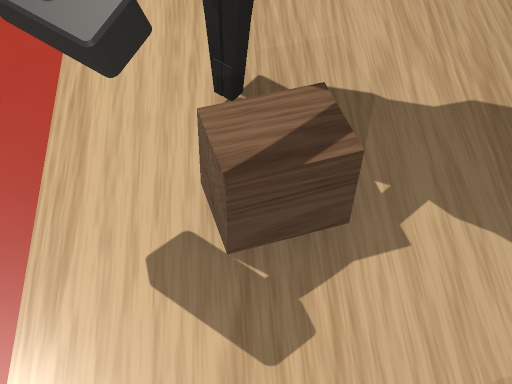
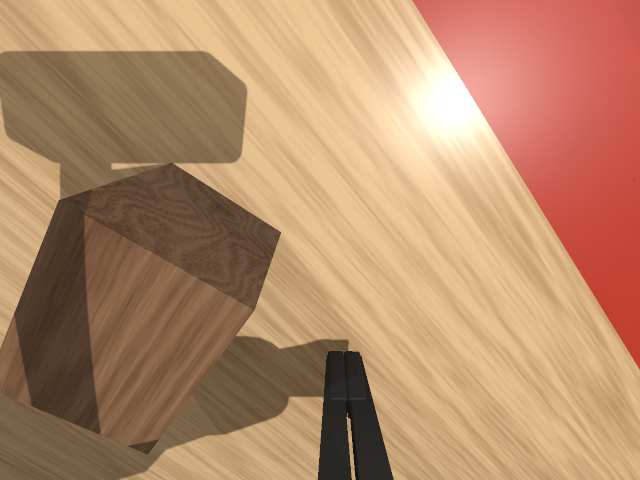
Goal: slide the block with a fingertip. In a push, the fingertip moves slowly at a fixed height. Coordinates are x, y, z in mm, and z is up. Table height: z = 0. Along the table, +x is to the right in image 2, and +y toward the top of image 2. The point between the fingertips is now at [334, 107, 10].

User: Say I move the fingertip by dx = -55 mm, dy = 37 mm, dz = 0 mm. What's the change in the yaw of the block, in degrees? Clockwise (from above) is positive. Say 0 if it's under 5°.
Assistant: 0
